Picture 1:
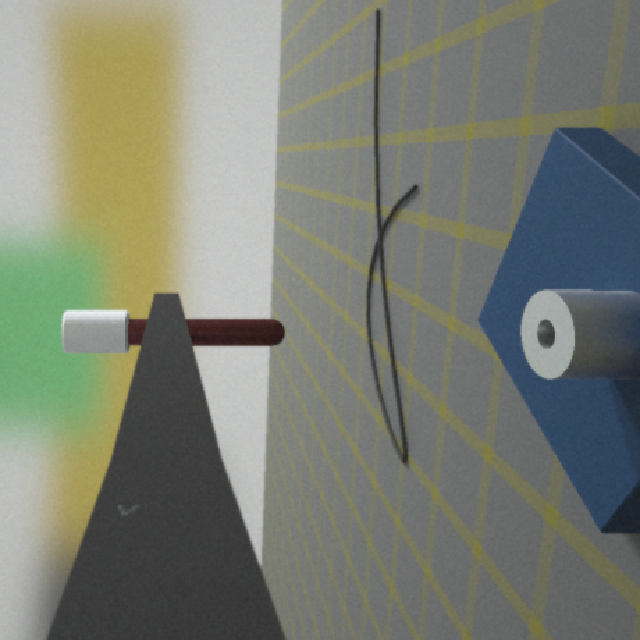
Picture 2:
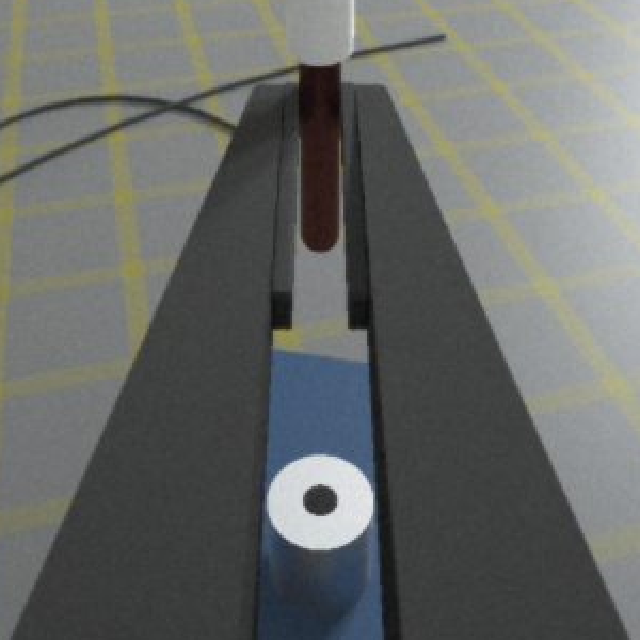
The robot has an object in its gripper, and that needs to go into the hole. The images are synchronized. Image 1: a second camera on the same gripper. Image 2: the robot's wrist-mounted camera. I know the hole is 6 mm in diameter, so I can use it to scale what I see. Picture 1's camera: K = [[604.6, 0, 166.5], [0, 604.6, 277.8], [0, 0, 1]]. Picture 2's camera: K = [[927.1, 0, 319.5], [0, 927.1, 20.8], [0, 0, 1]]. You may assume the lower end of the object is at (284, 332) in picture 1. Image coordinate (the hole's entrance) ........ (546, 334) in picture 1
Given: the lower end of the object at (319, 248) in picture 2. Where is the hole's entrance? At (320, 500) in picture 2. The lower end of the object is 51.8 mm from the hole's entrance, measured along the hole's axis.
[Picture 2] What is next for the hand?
It's lined up and straight, so slide it straight in.
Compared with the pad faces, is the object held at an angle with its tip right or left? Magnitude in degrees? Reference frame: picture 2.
0°
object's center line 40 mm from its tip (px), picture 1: (86, 332)
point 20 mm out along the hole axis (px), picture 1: (444, 333)
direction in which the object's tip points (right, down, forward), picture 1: [1.00, 0.00, -0.01]
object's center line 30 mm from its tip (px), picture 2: (320, 61)
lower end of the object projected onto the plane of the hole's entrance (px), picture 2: (319, 500)
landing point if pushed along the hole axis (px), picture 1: (546, 335)
